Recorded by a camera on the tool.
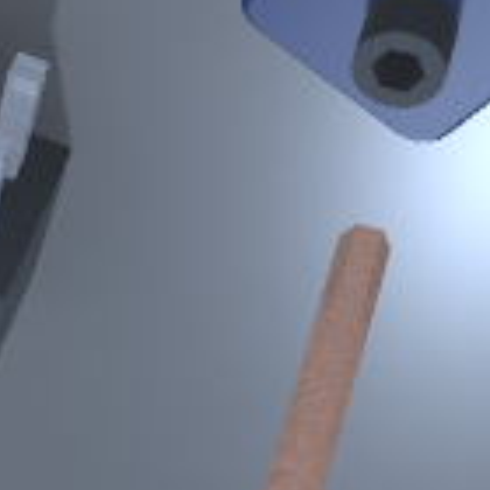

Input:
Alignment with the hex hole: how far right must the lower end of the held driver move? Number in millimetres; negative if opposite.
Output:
-1
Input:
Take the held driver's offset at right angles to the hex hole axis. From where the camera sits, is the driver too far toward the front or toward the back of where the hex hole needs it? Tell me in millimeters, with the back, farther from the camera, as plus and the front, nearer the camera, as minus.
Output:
+3 mm
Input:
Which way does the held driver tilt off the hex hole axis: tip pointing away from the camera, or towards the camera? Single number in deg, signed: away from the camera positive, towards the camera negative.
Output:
0
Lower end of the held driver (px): [366, 240]
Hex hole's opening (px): [398, 71]
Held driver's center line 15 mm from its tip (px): [328, 369]
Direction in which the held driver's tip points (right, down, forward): [0.33, -0.80, 0.50]
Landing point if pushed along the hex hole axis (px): [406, 99]
